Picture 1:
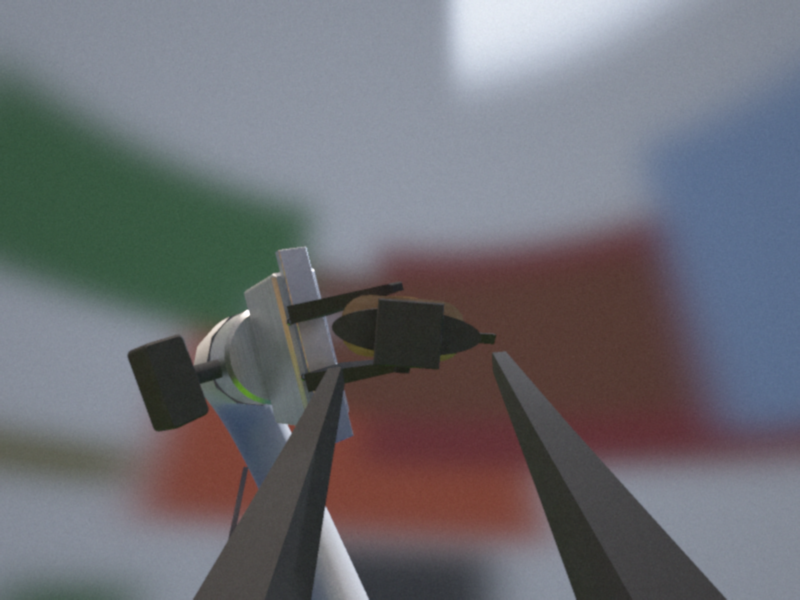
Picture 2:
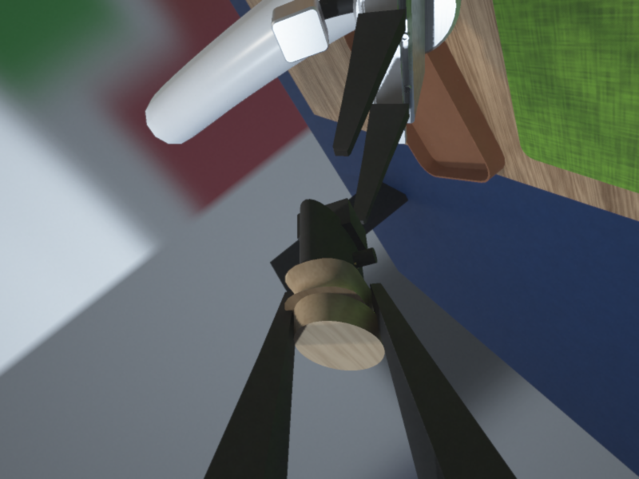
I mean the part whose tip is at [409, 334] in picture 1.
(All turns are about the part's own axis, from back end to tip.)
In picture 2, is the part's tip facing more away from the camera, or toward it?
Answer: Away
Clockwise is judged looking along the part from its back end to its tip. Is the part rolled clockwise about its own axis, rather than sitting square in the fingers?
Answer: No
